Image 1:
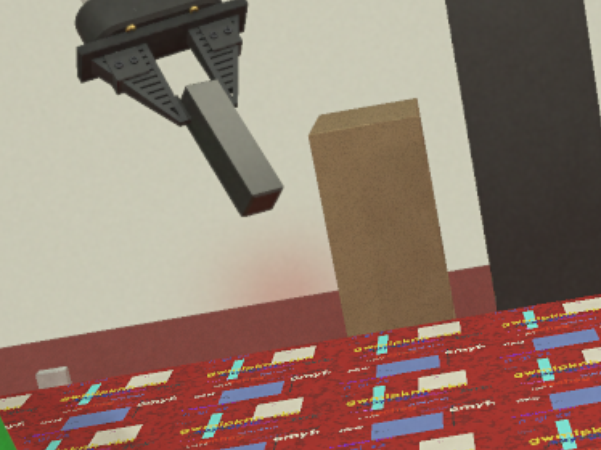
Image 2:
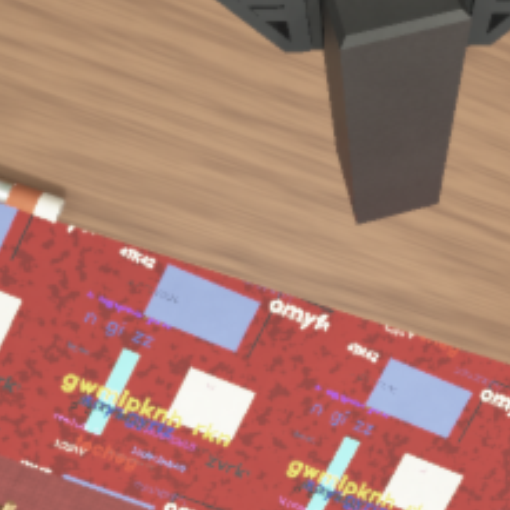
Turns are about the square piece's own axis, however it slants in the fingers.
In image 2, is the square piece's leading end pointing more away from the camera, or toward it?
Away
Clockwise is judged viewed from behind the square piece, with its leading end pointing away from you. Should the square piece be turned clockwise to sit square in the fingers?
Yes
